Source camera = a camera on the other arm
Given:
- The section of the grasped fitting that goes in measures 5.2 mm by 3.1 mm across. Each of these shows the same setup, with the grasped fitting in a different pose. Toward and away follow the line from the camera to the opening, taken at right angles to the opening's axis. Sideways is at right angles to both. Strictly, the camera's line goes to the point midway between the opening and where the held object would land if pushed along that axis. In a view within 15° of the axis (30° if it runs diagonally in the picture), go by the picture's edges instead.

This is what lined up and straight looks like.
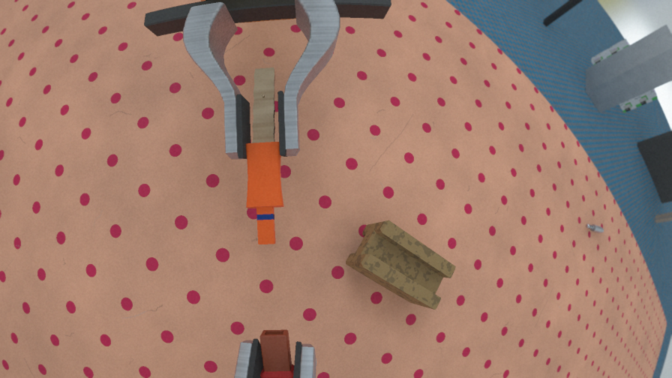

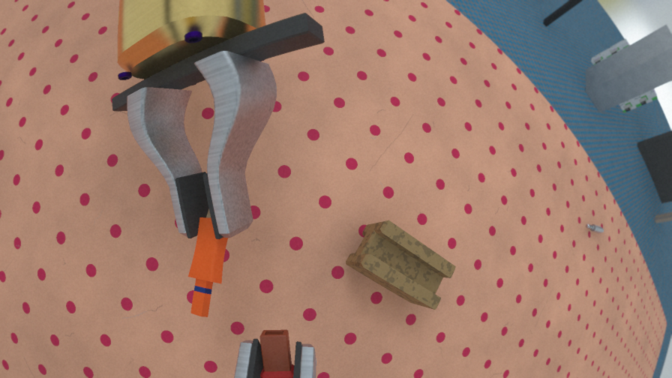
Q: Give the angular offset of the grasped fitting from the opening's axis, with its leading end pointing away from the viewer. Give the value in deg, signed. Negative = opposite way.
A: -9
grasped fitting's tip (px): (199, 315)
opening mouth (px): (274, 332)

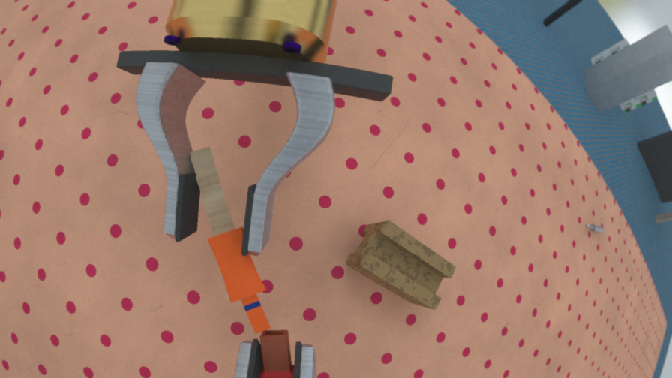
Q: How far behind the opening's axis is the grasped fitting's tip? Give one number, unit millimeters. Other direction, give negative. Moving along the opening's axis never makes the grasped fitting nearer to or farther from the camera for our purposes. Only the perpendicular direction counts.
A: -3.1
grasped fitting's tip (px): (262, 329)
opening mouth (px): (274, 332)
